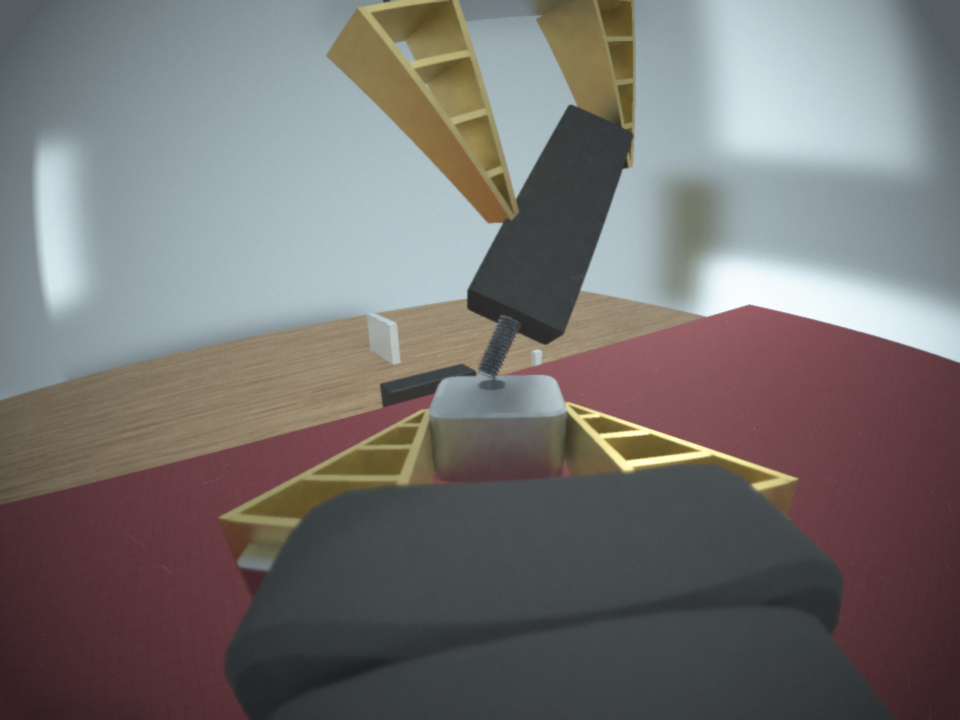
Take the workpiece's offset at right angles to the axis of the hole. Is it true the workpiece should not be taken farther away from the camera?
Yes

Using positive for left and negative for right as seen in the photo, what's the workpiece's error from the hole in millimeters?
+2 mm

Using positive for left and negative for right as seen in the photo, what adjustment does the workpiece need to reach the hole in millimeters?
-2 mm

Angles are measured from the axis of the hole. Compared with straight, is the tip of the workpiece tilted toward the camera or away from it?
The tip is tilted 23° toward the camera.

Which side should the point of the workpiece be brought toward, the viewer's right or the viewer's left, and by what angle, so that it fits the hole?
The viewer's right, 26°
